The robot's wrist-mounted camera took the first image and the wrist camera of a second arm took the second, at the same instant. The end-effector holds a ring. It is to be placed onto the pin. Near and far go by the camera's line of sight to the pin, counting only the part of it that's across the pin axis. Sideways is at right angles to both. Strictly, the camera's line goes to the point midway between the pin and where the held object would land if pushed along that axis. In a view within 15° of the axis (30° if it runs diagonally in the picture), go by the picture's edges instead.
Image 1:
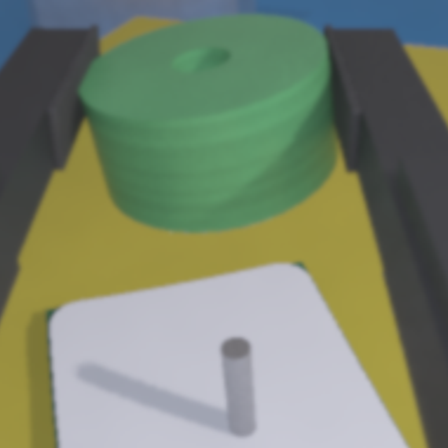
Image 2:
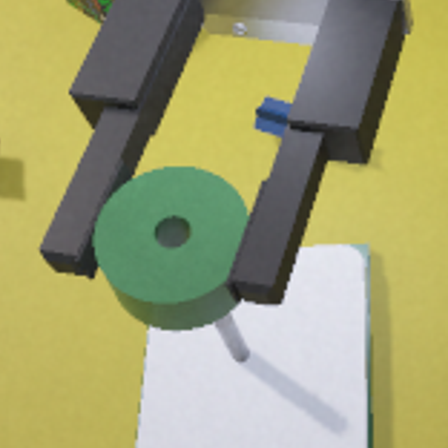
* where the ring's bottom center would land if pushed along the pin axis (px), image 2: (219, 327)
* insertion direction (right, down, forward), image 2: [0.03, 0.51, 0.86]
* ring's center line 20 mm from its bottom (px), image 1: (201, 62)
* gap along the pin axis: 4.68 cm
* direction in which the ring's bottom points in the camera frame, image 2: [-0.06, 0.48, 0.87]
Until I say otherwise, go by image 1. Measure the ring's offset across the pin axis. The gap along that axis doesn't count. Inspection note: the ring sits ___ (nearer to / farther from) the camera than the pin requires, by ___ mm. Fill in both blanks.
Farther from, 3.1 mm
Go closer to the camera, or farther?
Closer.
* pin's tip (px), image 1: (235, 347)
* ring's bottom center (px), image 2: (184, 263)
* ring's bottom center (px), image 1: (221, 162)
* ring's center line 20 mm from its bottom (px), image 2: (173, 233)
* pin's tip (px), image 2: (222, 319)
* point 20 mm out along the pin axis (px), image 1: (230, 282)
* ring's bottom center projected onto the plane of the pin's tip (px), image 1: (236, 337)
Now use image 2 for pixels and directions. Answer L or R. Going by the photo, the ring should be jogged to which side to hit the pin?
R
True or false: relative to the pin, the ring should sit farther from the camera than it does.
True
